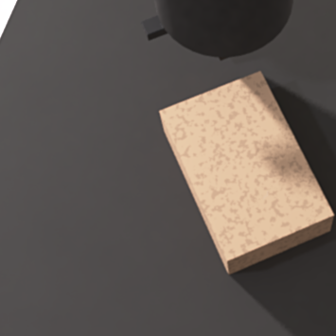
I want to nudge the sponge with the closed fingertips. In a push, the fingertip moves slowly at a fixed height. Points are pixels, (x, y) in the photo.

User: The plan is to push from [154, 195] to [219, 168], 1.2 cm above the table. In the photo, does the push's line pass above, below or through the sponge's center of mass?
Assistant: Above it

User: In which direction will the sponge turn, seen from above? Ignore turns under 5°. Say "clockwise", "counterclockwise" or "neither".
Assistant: clockwise
